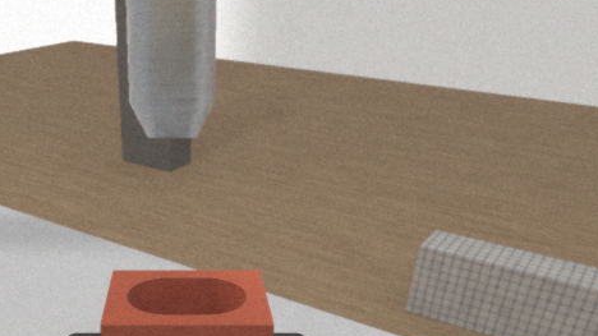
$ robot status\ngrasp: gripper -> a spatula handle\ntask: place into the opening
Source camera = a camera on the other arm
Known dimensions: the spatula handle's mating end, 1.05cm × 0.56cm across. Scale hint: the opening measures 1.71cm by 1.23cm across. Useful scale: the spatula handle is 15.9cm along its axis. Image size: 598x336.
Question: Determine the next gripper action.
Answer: Swing the spatula handle's rear end 4.6° closer to the camera, pivoting on its leading end. Then guide it straight in.
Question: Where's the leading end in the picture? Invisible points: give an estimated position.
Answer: (172, 136)
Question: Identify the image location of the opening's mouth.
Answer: (186, 295)
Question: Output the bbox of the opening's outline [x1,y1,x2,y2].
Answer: [127, 277, 246, 314]
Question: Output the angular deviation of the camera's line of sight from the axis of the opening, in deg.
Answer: 64.5°
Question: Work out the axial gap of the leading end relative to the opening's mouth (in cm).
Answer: 2.20 cm
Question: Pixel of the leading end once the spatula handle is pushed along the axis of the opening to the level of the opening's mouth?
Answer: (173, 295)
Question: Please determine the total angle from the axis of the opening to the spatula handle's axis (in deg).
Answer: 4.6°
